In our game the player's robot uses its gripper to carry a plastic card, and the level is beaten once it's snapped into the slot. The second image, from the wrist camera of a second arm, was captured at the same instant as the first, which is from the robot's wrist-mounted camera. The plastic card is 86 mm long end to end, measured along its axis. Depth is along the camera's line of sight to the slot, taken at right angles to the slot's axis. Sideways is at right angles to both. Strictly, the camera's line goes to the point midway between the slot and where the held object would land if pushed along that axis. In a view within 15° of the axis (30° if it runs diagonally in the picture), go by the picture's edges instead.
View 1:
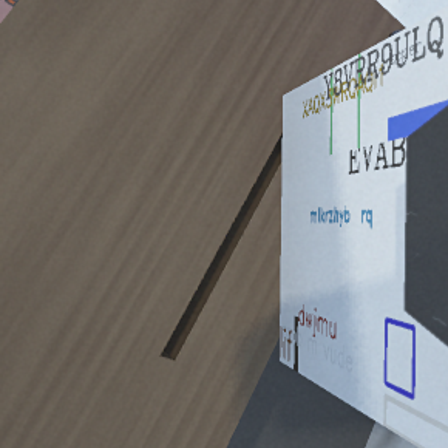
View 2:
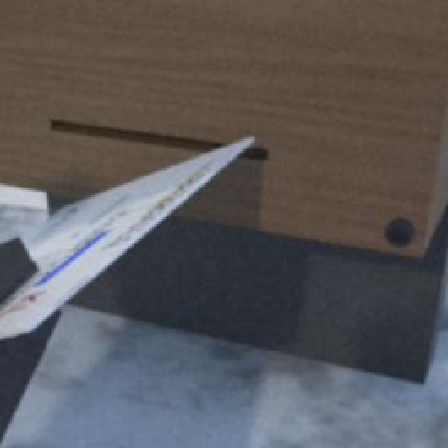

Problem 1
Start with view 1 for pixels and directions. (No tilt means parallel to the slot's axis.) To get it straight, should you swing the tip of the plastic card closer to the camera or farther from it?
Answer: closer
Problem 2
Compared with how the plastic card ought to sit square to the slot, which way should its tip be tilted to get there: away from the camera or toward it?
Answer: Toward it
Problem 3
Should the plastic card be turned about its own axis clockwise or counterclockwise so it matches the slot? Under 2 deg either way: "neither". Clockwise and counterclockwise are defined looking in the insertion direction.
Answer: clockwise
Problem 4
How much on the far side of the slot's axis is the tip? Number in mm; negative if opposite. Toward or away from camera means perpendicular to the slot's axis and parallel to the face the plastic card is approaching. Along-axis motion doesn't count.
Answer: 6.4
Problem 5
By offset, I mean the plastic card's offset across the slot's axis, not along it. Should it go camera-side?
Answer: Yes.
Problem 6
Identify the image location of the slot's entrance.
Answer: [239, 226]
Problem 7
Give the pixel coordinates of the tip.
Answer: [283, 228]
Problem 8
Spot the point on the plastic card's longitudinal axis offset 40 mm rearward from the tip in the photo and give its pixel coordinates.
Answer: [377, 231]
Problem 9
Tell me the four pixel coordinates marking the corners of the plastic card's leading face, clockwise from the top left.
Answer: [282, 102], [286, 103], [283, 352], [279, 353]
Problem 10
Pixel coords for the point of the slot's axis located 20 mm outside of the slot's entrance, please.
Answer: [276, 227]
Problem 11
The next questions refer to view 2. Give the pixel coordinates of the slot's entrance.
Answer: [153, 139]
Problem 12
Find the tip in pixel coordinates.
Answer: [153, 175]
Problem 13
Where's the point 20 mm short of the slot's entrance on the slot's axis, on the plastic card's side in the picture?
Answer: [113, 172]
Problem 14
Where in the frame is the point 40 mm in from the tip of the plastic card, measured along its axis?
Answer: [61, 245]
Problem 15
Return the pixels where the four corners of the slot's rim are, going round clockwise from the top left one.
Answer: [49, 119], [267, 149], [267, 161], [50, 130]
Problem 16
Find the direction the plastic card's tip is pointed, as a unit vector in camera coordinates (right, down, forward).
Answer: [0.44, -0.50, 0.74]
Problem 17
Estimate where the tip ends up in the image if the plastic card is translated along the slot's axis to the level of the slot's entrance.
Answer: [164, 165]
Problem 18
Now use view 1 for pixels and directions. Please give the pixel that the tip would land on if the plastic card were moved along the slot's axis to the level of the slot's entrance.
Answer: [271, 227]
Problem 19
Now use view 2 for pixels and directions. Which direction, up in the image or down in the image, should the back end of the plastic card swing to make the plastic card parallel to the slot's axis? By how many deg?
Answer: down, 3 deg
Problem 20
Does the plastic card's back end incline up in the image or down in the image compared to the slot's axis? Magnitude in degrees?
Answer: up, 3 deg
